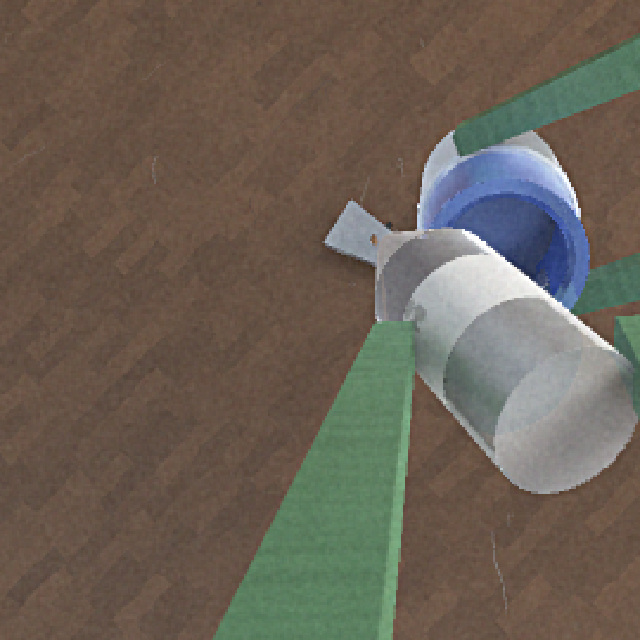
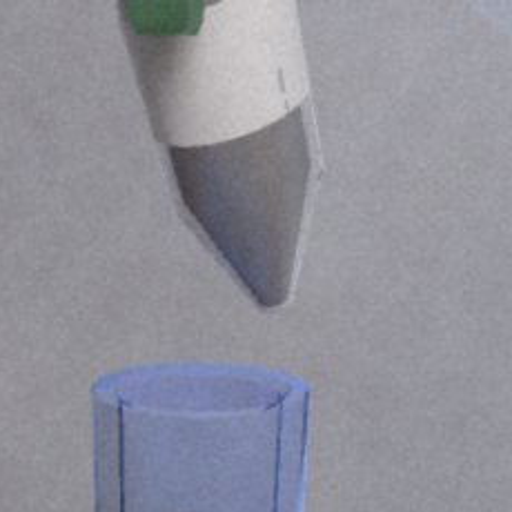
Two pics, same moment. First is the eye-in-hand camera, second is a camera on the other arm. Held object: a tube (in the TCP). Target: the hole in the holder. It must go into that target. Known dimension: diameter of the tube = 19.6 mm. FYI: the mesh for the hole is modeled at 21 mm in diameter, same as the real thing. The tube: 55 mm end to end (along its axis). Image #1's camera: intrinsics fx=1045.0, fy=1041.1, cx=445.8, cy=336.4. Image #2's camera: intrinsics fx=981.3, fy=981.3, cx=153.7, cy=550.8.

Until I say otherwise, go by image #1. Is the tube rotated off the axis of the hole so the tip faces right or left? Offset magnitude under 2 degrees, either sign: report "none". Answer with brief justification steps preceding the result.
Tip at (392, 247)
50 mm back along its center line: (547, 399)
If it were straight, that would be at (369, 359)
The difference has a component of 178.7 px right
At about 8.6 px/mm, that's 178.7 / 8.6 = 20.8 mm
Its rear end leans asin(20.8 / 50) = 25° that way, so its tip points left
Answer: Left

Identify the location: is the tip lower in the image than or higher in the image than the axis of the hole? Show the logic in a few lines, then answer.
Tip at (392, 247), hole at (505, 261)
Gap along the axis ≈ 7.8 mm
Pushed straight in, it lands at (394, 235)
Its miss has a component of 26.3 px up in the image
Scale that way ≈ 5.84 px/mm
Offset = 26.3 / 5.84 = 4.5 mm
Answer: Higher

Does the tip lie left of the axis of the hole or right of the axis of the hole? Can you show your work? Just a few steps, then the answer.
Tip at (392, 247), hole at (505, 261)
Gap along the axis ≈ 7.8 mm
Pushed straight in, it lands at (394, 235)
Its miss has a component of 111.0 px left
Scale that way ≈ 6.04 px/mm
Offset = 111.0 / 6.04 = 18.4 mm
Answer: Left

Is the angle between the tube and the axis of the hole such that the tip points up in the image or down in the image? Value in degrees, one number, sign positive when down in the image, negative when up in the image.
-8
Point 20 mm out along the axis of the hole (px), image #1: (512, 297)
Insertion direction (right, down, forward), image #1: [0.00, -0.34, 0.94]
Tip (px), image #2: (274, 303)
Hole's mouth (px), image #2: (200, 386)
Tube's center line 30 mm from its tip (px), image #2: (223, 86)
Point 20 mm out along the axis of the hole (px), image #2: (203, 222)
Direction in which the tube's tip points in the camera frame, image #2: [0.29, 0.68, 0.67]
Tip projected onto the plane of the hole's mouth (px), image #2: (272, 358)

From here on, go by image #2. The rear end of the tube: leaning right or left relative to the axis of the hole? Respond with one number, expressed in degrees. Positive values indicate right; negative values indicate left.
-15

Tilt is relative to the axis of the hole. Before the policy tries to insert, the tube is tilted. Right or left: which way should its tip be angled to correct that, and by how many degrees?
Left, 15 degrees

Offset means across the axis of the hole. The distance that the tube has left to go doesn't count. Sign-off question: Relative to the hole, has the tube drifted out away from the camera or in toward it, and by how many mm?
Out away from the camera, 16.4 mm

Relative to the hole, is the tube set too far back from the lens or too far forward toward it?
Too far back from the lens, 16.4 mm.
